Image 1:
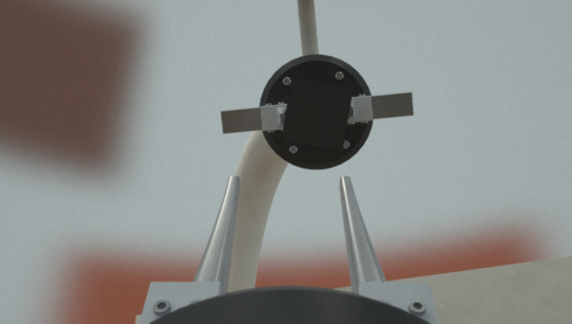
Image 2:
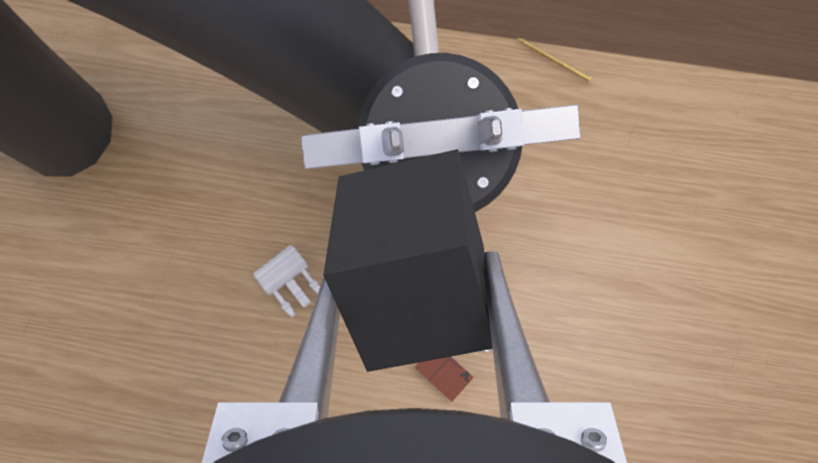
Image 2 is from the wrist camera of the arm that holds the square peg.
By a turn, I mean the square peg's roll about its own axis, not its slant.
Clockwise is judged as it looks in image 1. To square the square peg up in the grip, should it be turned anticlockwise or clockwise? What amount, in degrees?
Anticlockwise, 15 deg
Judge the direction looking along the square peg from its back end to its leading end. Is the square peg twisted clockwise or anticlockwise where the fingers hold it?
Anticlockwise
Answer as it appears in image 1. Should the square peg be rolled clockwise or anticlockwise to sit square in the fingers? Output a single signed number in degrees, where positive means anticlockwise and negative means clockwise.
+15
